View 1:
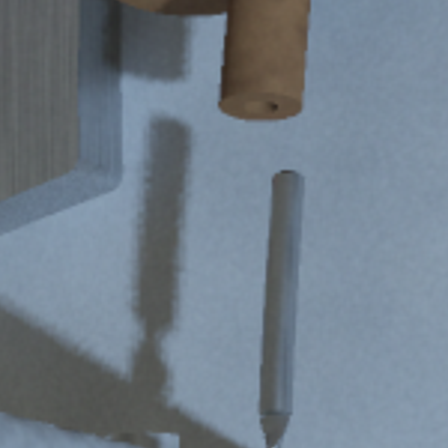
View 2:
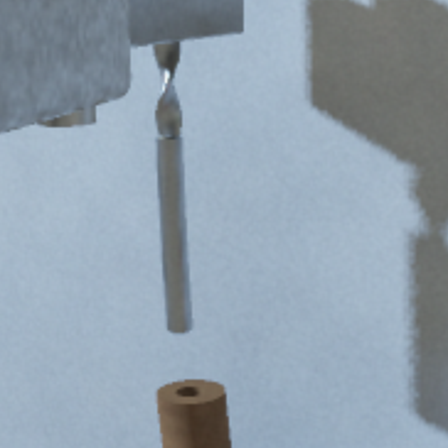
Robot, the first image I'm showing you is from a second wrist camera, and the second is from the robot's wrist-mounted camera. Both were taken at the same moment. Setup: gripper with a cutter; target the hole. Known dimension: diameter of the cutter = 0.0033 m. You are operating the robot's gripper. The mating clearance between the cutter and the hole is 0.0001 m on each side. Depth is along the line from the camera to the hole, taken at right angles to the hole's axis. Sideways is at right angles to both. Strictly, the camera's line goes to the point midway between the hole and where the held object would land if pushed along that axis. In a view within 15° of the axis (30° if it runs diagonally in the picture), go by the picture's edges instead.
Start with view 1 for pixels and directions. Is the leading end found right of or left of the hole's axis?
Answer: right
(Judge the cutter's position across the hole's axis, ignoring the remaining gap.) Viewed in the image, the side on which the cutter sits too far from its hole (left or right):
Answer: Right
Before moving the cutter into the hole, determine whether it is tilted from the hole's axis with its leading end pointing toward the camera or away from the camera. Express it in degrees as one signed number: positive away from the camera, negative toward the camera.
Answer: -1
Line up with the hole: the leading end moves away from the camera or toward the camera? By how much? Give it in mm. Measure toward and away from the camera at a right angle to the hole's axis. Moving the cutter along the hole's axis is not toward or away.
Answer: 0.9 mm toward
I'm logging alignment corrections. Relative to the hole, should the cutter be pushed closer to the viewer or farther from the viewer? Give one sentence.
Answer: It should be pushed closer to the viewer.
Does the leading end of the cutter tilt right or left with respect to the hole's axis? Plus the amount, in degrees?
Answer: 1° right
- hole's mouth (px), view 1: (260, 107)
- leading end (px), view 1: (289, 174)
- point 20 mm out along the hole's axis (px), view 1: (249, 300)
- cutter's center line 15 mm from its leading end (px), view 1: (279, 320)
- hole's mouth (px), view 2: (190, 391)
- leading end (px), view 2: (180, 330)
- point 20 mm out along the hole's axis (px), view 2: (175, 232)
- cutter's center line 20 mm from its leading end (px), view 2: (170, 172)
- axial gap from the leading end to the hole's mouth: 6.8 mm
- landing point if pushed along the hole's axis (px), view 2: (185, 382)
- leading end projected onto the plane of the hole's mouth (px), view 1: (293, 111)
